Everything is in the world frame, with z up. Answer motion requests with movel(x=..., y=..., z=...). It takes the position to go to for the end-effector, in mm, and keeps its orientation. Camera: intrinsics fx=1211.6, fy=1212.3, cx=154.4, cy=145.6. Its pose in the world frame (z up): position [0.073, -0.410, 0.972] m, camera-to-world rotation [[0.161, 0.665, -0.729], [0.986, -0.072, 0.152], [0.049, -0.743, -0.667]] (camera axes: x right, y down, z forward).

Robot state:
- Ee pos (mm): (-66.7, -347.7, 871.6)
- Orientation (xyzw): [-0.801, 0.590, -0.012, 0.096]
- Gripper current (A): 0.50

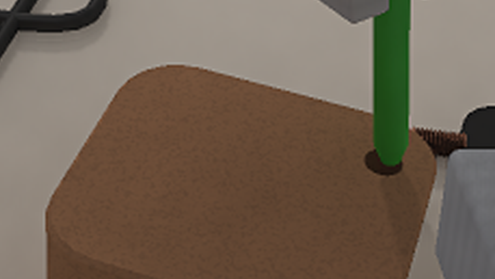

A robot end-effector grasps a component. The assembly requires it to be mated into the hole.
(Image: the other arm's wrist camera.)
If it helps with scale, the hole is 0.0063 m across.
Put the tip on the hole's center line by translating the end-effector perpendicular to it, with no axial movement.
movel(x=-66.7, y=-348.9, z=871.6)
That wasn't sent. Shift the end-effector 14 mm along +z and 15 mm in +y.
movel(x=-66.7, y=-332.7, z=885.6)
